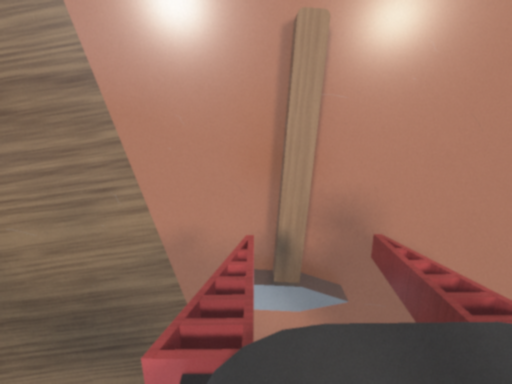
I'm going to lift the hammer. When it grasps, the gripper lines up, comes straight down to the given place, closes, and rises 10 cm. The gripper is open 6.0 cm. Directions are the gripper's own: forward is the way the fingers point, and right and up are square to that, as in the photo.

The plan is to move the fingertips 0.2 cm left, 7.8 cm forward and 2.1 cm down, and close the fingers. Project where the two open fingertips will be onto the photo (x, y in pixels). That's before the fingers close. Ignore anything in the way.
[251, 225] and [327, 225]

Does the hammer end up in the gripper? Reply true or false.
true

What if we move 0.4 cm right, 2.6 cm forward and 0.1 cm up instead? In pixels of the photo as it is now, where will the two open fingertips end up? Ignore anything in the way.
[261, 224] and [362, 223]

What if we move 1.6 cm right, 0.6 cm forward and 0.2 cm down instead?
[284, 244] and [398, 243]

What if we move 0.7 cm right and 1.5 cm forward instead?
[266, 233] and [373, 232]

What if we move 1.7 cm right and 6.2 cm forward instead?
[277, 205] and [361, 204]

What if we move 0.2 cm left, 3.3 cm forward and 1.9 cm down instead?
[251, 249] and [346, 248]

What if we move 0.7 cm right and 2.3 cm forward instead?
[266, 228] and [369, 227]
